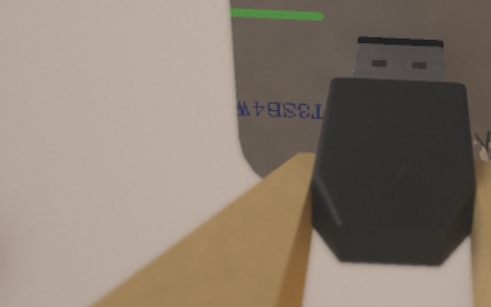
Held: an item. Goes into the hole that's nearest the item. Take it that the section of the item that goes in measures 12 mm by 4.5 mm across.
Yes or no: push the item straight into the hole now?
Yes. It's lined up and straight, so slide it straight in.
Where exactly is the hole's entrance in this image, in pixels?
(400, 52)
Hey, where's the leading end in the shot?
(399, 58)
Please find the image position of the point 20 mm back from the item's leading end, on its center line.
(395, 141)
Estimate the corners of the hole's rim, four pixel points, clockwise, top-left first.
(357, 36), (444, 40), (441, 69), (357, 65)
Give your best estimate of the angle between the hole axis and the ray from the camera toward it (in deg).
29 degrees
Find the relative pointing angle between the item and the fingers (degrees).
0 degrees
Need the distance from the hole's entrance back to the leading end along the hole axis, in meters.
0.0015 m
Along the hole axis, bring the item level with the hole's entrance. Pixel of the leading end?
(399, 53)
